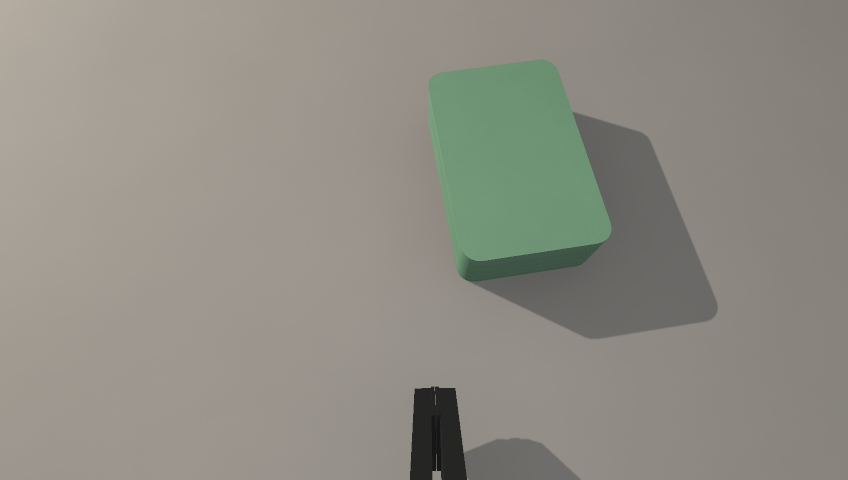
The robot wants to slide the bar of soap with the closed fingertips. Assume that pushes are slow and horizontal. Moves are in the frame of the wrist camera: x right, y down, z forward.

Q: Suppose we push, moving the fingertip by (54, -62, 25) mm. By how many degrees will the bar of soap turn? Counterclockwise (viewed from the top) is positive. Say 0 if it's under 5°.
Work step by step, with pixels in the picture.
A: The push goes from (435, 412) to (565, 234).
In the picture, it goes mostly up.
The center of mass is at (507, 167).
The push's line passes right of the center of mass.
Pushing up, right of the center of mass, turns it counterclockwise.
Answer: 18
